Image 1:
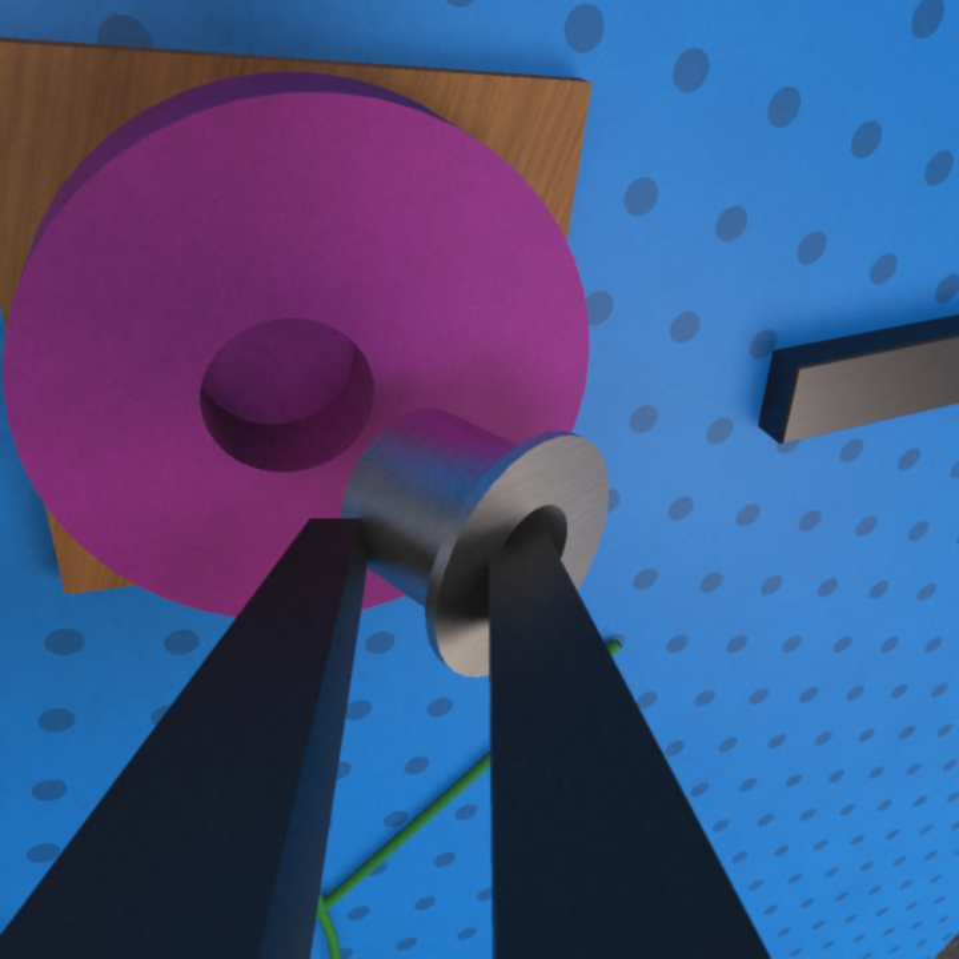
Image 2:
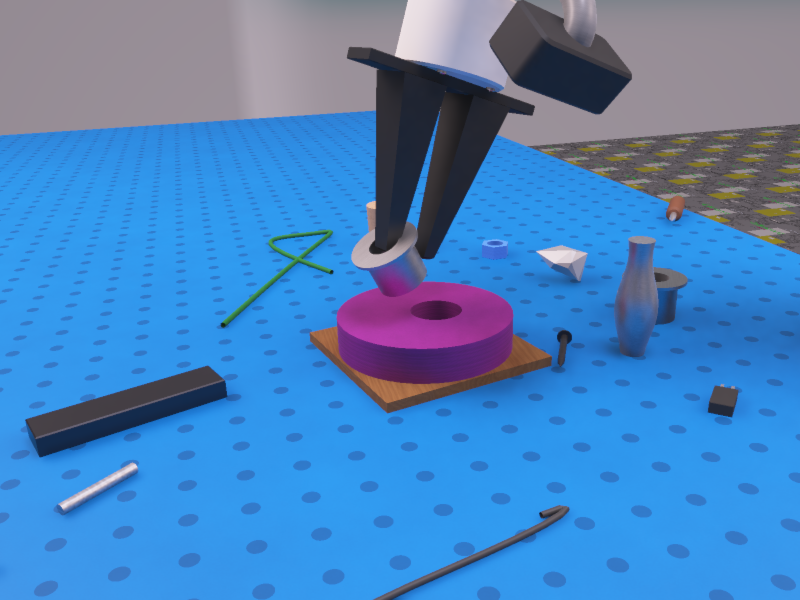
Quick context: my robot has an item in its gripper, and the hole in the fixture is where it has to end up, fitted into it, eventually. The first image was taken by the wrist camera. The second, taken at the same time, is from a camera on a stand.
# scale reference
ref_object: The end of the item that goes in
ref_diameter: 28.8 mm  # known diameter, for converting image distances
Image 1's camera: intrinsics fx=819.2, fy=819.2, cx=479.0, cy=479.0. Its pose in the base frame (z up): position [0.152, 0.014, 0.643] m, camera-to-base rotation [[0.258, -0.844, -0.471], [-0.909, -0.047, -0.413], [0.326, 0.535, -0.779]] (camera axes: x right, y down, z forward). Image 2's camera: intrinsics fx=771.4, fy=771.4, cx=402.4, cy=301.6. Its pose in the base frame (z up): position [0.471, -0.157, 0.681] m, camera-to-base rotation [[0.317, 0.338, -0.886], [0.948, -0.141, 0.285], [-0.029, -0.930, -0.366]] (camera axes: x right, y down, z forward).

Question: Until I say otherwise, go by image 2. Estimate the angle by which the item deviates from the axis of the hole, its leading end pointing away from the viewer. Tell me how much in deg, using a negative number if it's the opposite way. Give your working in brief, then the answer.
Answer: Leading end at (403, 279)
10 mm back along its center line: (395, 265)
If it were straight, that would be at (402, 262)
The difference has a component of 1.6 px toward the viewer
At about 0.58 px/mm, that's 1.6 / 0.58 = 2.8 mm
Its back end leans asin(2.8 / 10) = 16° that way, so its leading end points away from the viewer
Answer: 16
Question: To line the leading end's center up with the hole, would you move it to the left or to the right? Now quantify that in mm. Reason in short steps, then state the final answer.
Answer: Leading end at (403, 279), hole at (436, 310)
Gap along the axis ≈ 19.5 mm
Pushed straight in, it lands at (404, 311)
Its miss has a component of 31.9 px to the left
Scale that way ≈ 1.75 px/mm
Offset = 31.9 / 1.75 = 18.2 mm
Answer: Right, 18.2 mm
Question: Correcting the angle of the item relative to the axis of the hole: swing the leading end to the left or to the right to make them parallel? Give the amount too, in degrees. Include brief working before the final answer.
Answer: Leading end at (403, 279)
10 mm back along its center line: (395, 265)
If it were straight, that would be at (402, 262)
The difference has a component of 6.8 px to the left
At about 1.8 px/mm, that's 6.8 / 1.8 = 3.8 mm
Its back end leans asin(3.8 / 10) = 22° that way, so its leading end points to the right
Answer: Left, 22°
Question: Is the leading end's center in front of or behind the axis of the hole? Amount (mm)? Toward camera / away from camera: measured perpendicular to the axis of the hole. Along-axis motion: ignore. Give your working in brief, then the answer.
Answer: Image 2: leading end at (403, 279), hole at (436, 310)
Image 1: leading end at (409, 490), hole at (290, 399)
Let g be the gap along the axis, d the offset away from image 2's camera, and s the offset to the right in image 2
s ≈ -18.2 mm
In image 2 it looks 17.6 mm out along the axis: 0.93 g + 0.38 d + 0.01 s = 17.6
In image 1 it looks 13.9 mm across the axis (right is positive): -0.68 d - 0.73 s = 13.9
Solving: g = 19.5 mm, d = -0.9 mm
Answer: In front, 0.9 mm
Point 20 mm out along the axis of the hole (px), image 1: (309, 459)
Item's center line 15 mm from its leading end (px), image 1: (475, 528)
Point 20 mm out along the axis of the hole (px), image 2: (435, 276)
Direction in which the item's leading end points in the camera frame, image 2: [0.41, 0.71, 0.57]
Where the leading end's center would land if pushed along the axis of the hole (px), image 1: (381, 432)
